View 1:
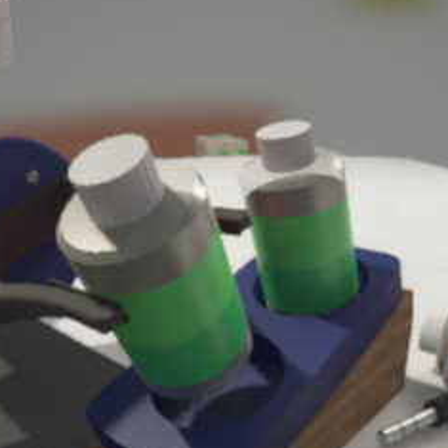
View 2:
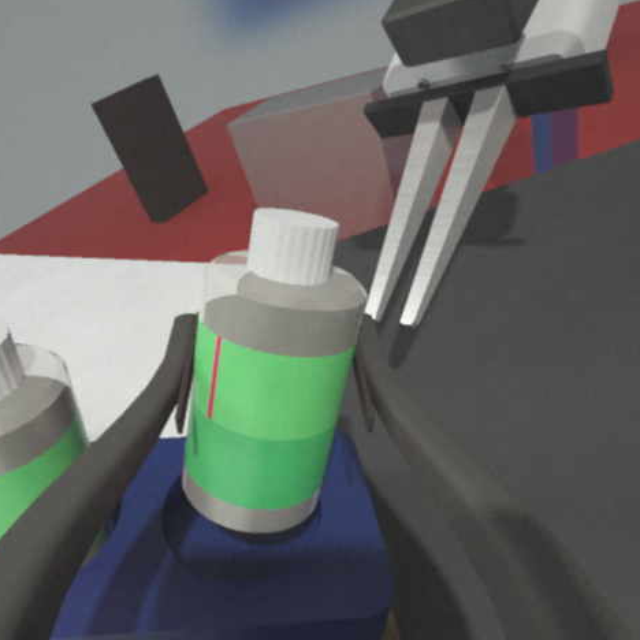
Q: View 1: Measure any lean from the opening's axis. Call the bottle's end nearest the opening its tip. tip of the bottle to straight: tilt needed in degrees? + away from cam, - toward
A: -14°

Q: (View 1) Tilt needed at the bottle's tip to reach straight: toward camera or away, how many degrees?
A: Toward, 14°

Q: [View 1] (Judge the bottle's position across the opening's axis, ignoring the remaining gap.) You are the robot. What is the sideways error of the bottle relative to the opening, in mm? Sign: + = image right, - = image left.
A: -3.9 mm
